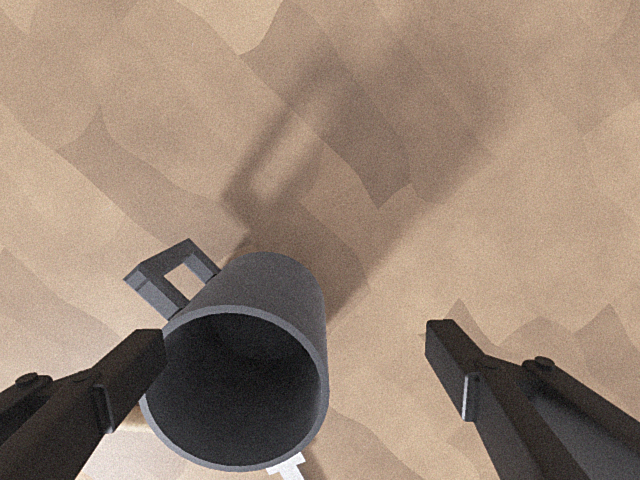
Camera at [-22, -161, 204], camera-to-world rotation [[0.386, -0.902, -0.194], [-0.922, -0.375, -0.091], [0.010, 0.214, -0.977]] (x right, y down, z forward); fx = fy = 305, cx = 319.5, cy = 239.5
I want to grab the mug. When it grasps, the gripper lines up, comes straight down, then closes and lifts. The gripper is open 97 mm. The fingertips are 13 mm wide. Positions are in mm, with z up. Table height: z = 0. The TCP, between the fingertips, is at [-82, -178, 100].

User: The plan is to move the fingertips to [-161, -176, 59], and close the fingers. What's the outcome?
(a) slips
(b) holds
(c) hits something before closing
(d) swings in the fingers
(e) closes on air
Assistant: a
